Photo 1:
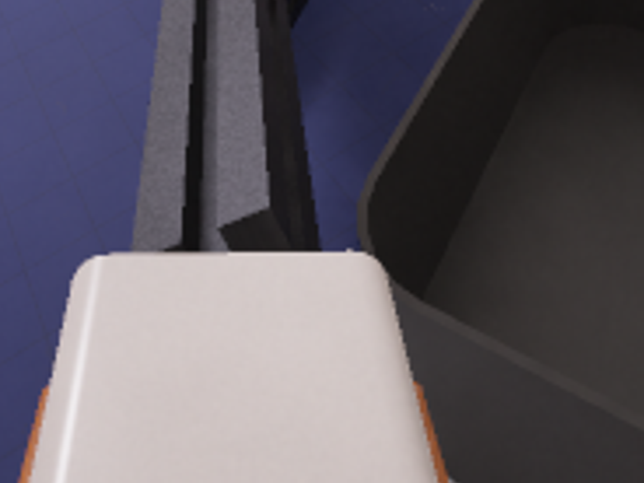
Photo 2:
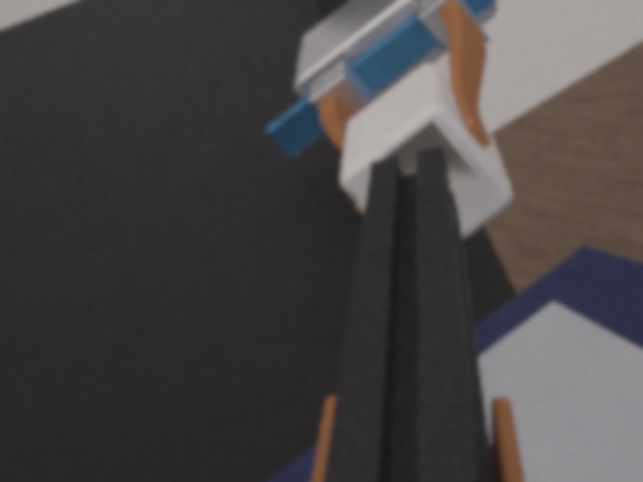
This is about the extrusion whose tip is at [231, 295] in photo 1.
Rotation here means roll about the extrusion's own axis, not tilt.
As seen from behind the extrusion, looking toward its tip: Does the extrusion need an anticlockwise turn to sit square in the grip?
No

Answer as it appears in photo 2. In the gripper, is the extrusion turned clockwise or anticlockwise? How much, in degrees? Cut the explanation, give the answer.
13° anticlockwise

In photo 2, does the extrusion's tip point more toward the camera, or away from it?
Away

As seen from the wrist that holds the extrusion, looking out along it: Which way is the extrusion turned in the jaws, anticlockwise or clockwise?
Anticlockwise

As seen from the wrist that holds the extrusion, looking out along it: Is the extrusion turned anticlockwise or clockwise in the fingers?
Anticlockwise
